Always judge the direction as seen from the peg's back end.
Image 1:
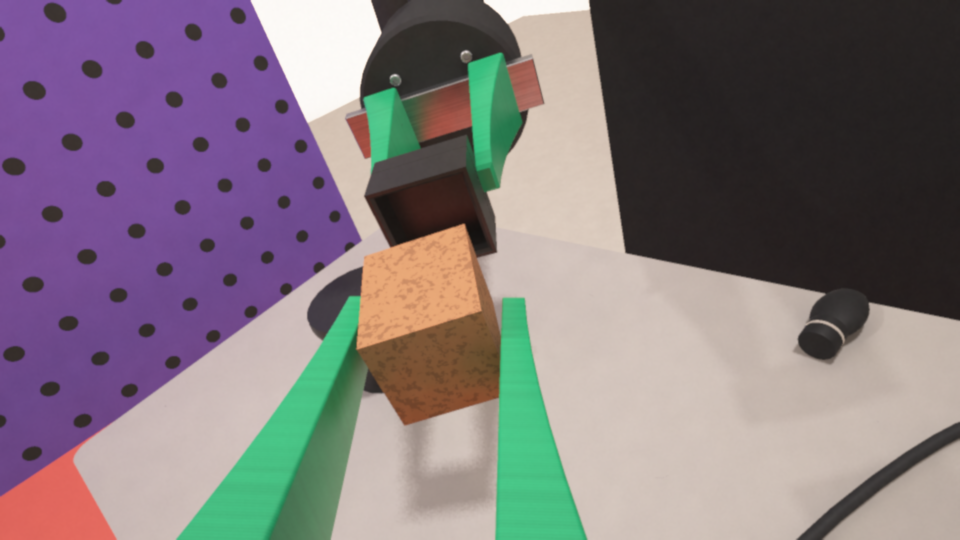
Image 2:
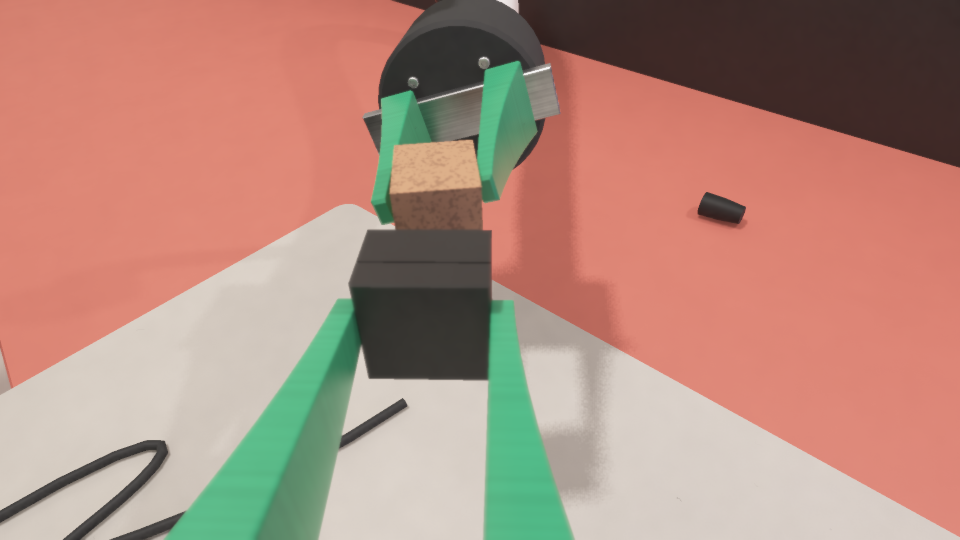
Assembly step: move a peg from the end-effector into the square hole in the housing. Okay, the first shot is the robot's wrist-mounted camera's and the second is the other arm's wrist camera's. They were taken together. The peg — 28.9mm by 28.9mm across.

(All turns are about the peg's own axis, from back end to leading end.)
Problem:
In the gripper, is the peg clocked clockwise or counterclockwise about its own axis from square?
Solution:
Counterclockwise

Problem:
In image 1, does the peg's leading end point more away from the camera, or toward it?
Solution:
Away
